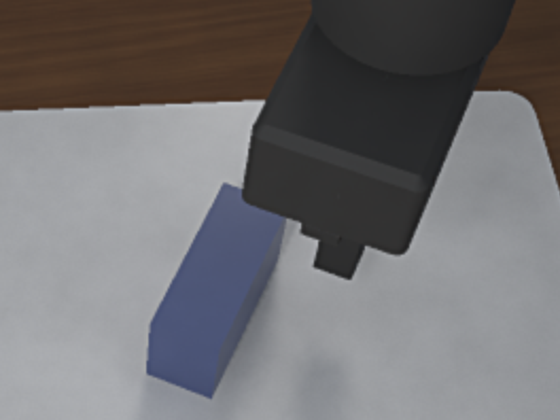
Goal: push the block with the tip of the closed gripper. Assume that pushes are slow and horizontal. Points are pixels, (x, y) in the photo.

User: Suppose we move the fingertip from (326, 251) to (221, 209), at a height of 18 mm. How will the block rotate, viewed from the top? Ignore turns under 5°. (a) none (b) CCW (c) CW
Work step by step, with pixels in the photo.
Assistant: In the photo, it goes mostly left.
The center of mass is at (217, 289).
The push's line passes above the center of mass.
Pushing left, above the center of mass, turns it counterclockwise.
Answer: b
